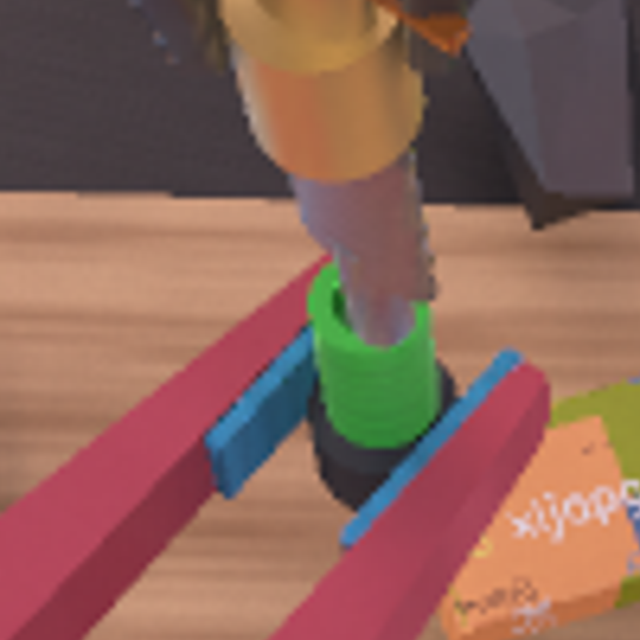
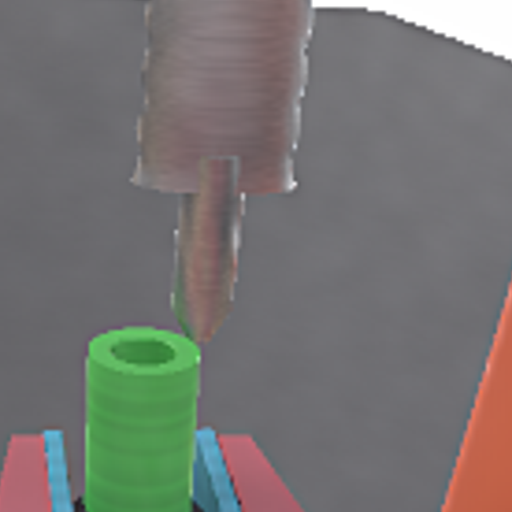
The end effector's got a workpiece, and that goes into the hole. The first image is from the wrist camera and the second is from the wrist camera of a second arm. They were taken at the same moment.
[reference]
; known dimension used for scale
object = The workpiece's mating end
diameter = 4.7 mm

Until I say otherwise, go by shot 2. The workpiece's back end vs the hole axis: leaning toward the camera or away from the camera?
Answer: toward
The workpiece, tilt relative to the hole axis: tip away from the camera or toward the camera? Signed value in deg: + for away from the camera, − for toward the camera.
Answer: 4
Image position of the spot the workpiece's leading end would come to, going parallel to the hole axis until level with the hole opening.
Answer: [196, 363]
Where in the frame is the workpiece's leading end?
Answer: [197, 337]
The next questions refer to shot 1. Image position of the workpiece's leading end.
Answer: [387, 335]
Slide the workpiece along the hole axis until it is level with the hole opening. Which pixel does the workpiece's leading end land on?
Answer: [389, 351]
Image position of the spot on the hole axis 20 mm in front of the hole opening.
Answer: [346, 143]
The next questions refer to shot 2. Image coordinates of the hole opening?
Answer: [143, 350]
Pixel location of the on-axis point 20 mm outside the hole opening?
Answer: [154, 108]
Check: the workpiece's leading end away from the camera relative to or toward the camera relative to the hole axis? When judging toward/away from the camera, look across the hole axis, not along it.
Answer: toward
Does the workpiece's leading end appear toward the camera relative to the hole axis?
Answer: yes
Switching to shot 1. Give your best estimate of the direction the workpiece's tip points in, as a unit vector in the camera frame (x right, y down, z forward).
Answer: [0.04, 0.31, 0.95]
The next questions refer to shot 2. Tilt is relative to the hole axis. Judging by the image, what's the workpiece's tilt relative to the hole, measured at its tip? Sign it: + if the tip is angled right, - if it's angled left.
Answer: -2°
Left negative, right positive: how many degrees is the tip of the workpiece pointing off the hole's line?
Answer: -2°
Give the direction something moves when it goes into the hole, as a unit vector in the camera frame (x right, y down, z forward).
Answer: [0.00, 0.94, 0.35]
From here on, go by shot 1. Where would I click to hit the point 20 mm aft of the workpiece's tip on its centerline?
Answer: [357, 198]
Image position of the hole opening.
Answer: [368, 301]
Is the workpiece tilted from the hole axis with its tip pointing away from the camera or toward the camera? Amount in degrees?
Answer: away, 4°
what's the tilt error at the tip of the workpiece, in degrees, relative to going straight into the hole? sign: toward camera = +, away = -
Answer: -4°
